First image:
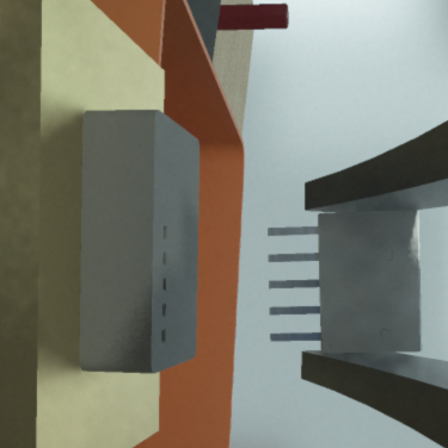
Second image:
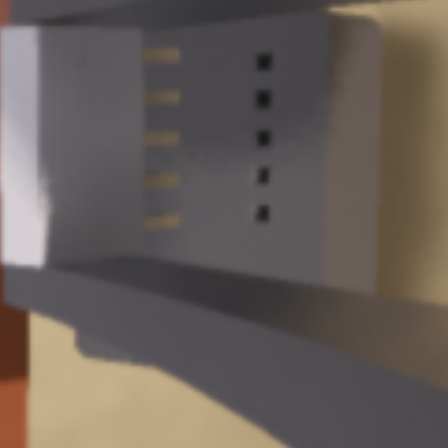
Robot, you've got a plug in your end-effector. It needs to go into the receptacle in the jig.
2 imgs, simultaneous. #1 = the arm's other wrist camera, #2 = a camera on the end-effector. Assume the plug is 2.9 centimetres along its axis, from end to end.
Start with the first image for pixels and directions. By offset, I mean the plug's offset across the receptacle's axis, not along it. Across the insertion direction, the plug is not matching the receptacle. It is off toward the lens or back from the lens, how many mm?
Toward the lens, 1 mm.
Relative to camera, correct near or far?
Far
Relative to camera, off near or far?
Near
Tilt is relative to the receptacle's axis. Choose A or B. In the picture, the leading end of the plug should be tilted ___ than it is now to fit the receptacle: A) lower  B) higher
B
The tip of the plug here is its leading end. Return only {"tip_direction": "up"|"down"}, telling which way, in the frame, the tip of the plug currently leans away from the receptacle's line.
{"tip_direction": "down"}
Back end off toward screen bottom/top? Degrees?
Toward screen top, 3°
